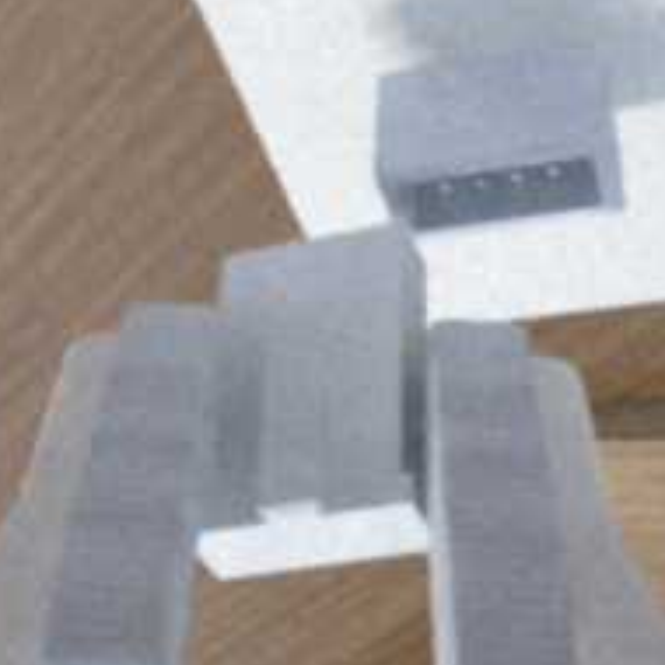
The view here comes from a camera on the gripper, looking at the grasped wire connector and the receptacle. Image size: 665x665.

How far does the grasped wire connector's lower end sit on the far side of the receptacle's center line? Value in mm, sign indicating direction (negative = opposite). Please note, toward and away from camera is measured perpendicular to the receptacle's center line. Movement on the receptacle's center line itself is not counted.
2.9
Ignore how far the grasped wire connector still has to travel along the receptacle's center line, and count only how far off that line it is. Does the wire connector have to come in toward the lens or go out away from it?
in
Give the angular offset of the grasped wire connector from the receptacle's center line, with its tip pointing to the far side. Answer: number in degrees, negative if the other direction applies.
0
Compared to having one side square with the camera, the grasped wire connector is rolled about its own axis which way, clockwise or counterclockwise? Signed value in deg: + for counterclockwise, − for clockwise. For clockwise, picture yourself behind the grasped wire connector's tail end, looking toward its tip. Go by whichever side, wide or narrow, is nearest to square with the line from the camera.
23
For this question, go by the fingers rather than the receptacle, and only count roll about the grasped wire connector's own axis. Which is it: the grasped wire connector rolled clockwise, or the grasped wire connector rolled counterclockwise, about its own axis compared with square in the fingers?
counterclockwise
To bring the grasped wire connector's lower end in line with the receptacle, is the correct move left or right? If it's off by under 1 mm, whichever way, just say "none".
right
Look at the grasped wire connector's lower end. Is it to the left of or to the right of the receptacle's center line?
left
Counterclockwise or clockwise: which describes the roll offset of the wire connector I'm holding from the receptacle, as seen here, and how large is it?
Counterclockwise, 5°.
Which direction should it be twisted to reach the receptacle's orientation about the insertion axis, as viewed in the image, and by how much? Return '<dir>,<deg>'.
clockwise,5
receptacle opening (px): (500, 196)
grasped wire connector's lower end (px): (324, 256)
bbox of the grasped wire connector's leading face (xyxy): [223, 215, 426, 294]
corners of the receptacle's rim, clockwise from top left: (394, 186), (591, 156), (605, 206), (413, 233)
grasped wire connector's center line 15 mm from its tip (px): (316, 447)
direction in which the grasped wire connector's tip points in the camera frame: [0.07, -0.72, 0.69]
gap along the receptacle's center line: 3.1 mm
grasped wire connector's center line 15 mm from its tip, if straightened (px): (316, 447)
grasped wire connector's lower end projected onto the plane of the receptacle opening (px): (326, 220)
